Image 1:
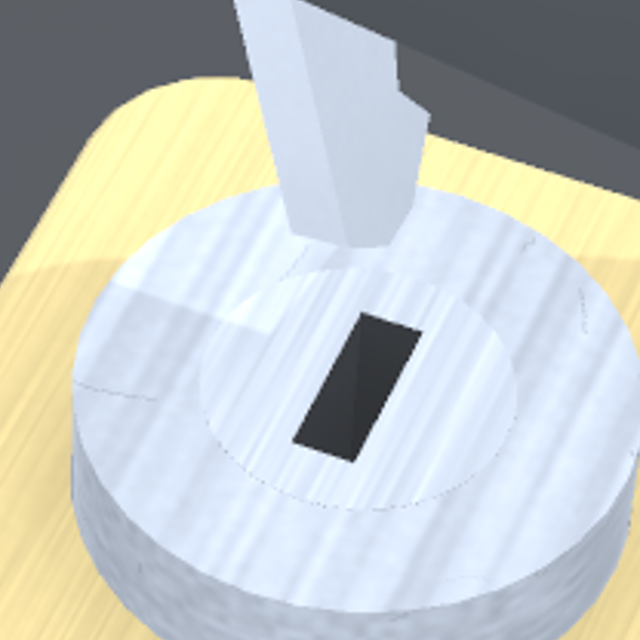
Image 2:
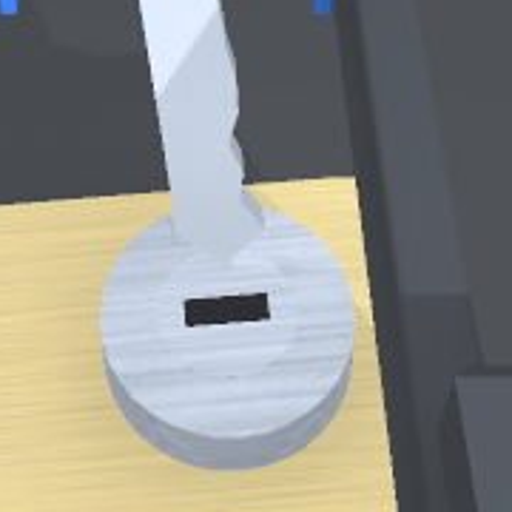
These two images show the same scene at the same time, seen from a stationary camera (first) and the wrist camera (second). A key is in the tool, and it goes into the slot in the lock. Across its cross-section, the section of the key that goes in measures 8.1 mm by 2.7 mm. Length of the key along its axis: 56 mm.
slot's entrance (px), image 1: (357, 387)
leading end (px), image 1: (372, 219)
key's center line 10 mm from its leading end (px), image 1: (335, 58)
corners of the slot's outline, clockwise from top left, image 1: (361, 312), (423, 332), (354, 464), (290, 442)
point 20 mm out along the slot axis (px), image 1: (382, 76)
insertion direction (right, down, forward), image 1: [0.02, 0.64, 0.76]
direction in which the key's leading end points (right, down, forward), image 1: [0.22, 0.64, 0.74]
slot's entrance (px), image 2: (226, 309)
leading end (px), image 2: (224, 244)
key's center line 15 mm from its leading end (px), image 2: (207, 120)
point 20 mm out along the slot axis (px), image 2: (224, 186)
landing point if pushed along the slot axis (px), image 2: (226, 310)
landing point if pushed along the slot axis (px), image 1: (358, 388)
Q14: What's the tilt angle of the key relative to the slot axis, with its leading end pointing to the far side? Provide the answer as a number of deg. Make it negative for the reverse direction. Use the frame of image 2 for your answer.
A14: -11
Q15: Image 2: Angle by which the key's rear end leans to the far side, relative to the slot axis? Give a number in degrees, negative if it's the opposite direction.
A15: 11
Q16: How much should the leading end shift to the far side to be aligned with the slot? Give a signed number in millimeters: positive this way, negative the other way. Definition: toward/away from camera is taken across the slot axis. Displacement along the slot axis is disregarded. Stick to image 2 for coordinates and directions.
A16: 0.1
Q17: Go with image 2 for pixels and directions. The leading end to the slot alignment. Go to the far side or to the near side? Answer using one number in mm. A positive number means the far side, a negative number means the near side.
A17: 0.1
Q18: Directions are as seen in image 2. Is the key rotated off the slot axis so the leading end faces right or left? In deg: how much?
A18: right, 5°
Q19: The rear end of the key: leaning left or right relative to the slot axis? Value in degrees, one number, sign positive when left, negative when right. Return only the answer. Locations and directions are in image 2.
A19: 5
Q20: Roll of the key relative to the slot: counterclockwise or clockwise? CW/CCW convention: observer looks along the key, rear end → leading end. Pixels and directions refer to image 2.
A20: clockwise
